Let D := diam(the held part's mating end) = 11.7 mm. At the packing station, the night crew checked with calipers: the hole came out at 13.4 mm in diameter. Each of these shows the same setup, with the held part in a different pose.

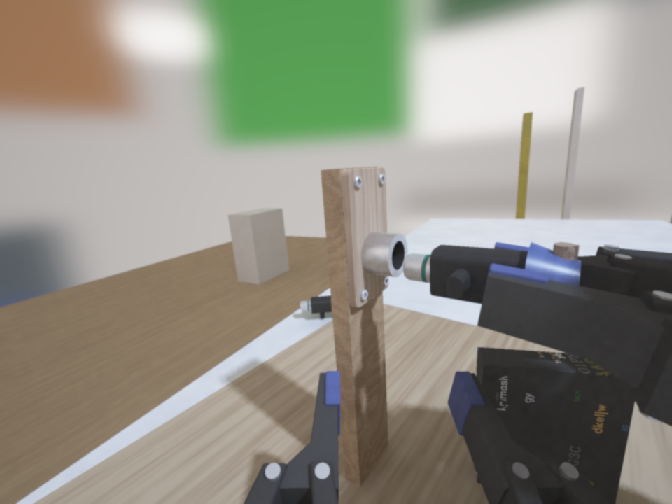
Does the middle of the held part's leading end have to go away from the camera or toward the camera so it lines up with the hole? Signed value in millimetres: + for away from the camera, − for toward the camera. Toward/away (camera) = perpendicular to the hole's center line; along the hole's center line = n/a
4
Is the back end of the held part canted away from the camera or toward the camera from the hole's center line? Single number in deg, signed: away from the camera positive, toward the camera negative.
0.0

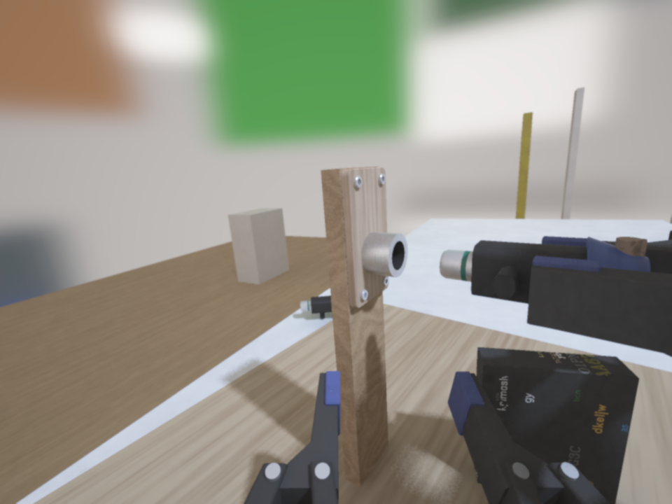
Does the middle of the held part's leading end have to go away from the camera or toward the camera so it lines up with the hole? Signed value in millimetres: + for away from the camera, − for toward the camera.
4
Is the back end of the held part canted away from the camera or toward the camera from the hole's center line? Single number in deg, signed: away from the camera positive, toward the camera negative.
0.0

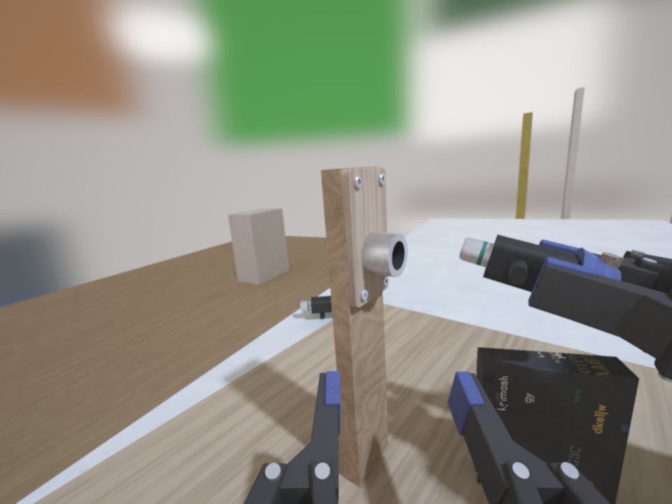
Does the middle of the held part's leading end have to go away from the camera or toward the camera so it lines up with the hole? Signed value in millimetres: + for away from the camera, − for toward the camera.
-26
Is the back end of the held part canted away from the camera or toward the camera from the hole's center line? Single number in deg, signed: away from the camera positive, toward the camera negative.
10.9

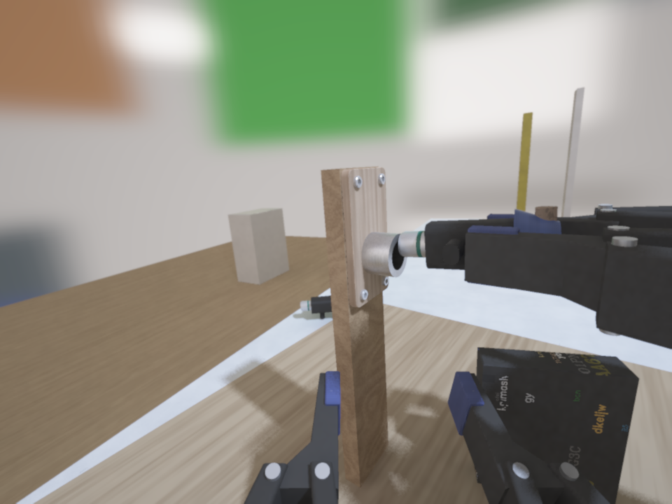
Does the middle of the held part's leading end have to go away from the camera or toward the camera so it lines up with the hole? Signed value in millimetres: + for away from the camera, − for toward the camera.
-1
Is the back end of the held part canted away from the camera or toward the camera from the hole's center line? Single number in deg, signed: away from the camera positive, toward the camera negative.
5.0

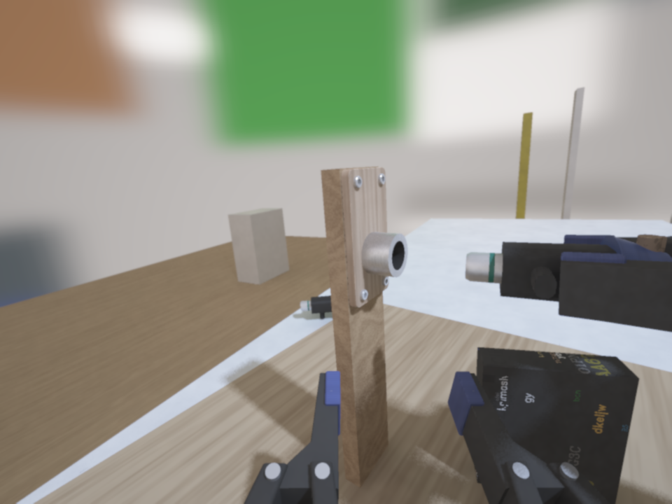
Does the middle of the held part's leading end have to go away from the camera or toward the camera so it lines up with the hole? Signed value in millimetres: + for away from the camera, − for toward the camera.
-1
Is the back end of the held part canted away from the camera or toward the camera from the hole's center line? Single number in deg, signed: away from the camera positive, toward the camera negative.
10.8

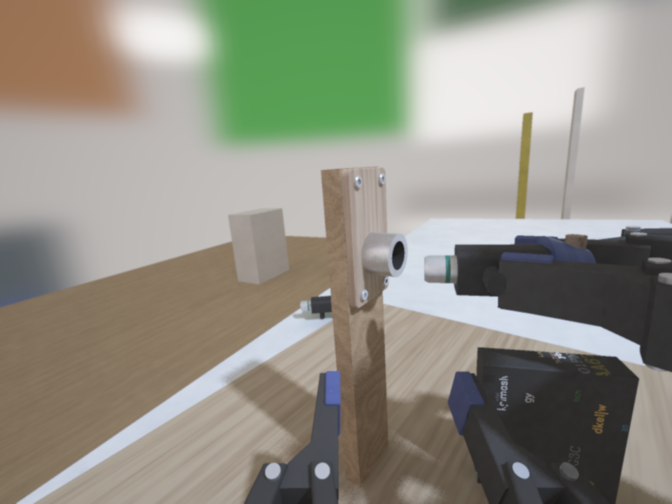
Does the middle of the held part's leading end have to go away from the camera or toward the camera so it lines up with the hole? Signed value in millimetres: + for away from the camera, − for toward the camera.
1
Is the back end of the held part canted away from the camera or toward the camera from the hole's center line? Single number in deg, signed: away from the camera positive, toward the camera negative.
21.0

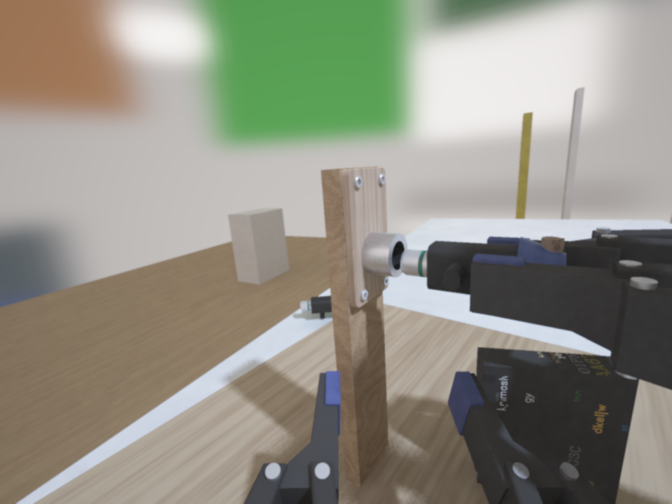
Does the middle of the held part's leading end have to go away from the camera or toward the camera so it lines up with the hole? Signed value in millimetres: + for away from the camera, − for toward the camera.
-1
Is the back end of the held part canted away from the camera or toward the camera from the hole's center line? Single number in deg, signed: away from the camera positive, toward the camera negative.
3.1

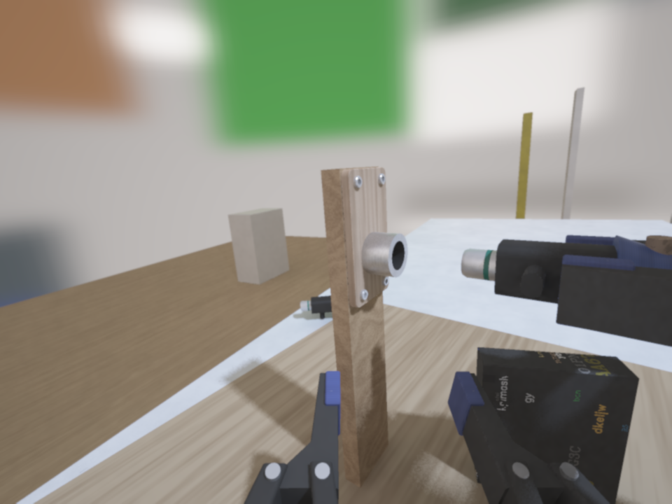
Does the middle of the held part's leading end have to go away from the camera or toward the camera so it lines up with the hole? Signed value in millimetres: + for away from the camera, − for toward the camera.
0
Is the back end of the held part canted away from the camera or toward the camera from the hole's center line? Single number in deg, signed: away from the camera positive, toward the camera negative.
0.0
